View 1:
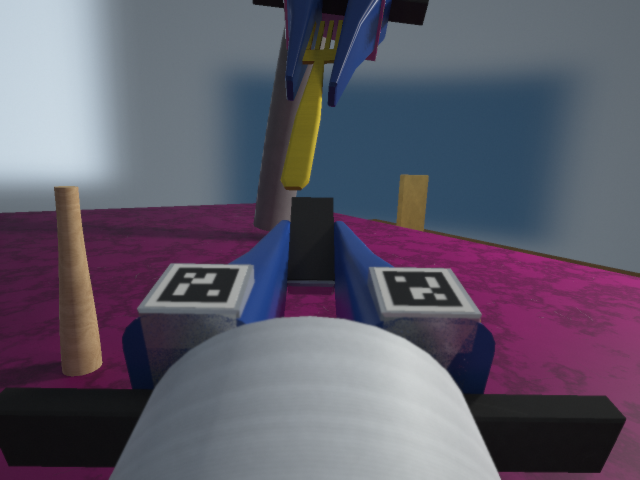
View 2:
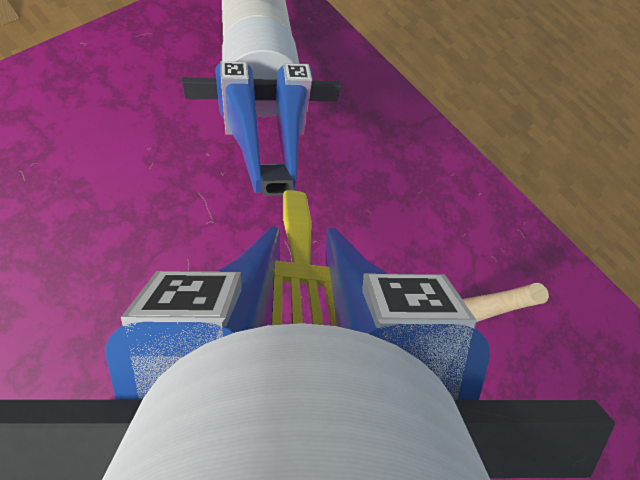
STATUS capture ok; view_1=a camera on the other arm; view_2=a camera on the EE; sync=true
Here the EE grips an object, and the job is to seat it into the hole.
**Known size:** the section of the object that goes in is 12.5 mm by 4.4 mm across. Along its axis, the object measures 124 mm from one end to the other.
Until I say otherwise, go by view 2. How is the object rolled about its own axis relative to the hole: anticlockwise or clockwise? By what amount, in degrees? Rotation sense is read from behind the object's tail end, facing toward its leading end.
8° clockwise
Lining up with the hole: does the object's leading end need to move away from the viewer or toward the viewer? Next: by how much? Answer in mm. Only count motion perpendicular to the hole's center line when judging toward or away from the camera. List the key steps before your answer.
View 2: leading end at (294, 193), hole at (278, 188)
View 1: leading end at (293, 188), hole at (312, 203)
Let g be the gap along the axis, d the offset away from view 2's camera, and s the offset to the right in view 2
s ≈ 7.5 mm
In view 2 it looks 5.6 mm out along the axis: 0.32 g + 0.95 d - 0.05 s = 5.6
In view 1 it looks 6.3 mm out along the axis: 0.8 g - 0.55 d + 0.22 s = 6.3
Solving: g = 8.2 mm, d = 3.5 mm
Answer: 3.5 mm toward
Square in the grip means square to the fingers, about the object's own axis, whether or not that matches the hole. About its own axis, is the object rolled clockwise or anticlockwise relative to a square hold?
Clockwise
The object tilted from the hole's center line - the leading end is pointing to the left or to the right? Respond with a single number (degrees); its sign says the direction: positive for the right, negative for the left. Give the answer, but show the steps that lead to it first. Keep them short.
Leading end at (294, 193)
50 mm back along its center line: (298, 227)
If it were straight, that would be at (312, 229)
The difference has a component of 12.1 px to the left
At about 2.34 px/mm, that's 12.1 / 2.34 = 5.2 mm
Its tail end leans asin(5.2 / 50) = 6° that way, so its leading end points to the right
Answer: +6
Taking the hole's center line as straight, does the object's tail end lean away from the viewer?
No
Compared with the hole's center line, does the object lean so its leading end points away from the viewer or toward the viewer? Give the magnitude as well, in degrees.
4° away
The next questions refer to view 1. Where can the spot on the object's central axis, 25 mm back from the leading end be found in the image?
(302, 145)
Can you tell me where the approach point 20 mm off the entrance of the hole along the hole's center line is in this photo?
(313, 167)
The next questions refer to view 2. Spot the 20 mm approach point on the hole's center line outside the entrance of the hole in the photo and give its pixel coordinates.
(282, 199)
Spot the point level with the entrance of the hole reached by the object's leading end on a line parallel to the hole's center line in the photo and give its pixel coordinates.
(292, 188)
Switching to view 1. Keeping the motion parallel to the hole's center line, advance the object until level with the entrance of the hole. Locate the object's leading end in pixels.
(292, 204)
